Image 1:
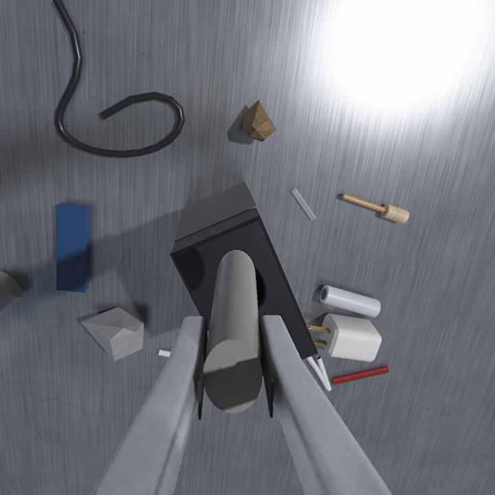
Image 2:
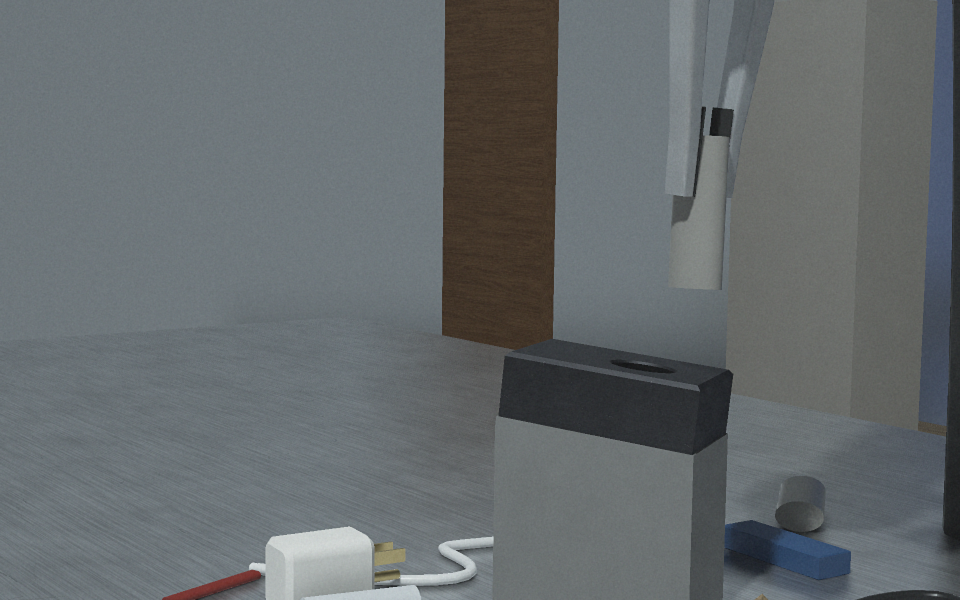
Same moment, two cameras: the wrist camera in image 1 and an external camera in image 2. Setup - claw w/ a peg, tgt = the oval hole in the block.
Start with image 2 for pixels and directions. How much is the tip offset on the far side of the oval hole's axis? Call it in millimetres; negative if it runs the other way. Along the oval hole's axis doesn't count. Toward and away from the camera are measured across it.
-7.4

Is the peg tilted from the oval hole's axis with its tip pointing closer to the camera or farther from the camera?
Closer

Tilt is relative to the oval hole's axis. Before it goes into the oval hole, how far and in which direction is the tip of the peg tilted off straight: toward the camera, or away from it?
6.5° toward the camera

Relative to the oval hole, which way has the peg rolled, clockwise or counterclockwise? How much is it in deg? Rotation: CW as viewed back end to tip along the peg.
Clockwise, 23.7°

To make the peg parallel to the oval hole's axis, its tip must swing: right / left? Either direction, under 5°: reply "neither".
neither

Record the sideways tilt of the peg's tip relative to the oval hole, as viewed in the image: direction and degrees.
Right, 3.9°
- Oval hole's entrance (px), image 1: (245, 286)
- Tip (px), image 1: (236, 277)
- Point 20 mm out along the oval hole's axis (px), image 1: (247, 300)
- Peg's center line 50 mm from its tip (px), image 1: (233, 343)
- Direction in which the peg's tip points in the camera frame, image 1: [-0.01, -0.37, 0.93]
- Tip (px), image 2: (694, 288)
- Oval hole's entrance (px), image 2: (643, 366)
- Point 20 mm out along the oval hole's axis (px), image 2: (648, 323)
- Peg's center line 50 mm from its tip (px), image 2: (700, 175)
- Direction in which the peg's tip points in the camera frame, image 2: [-0.05, 1.00, 0.03]
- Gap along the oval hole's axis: 38.9 mm
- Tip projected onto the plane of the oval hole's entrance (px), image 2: (684, 374)
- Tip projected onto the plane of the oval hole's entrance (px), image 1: (234, 254)

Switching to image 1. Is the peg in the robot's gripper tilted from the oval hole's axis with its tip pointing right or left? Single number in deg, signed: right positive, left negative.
3.3

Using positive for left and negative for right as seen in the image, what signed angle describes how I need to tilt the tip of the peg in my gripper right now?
3.3°
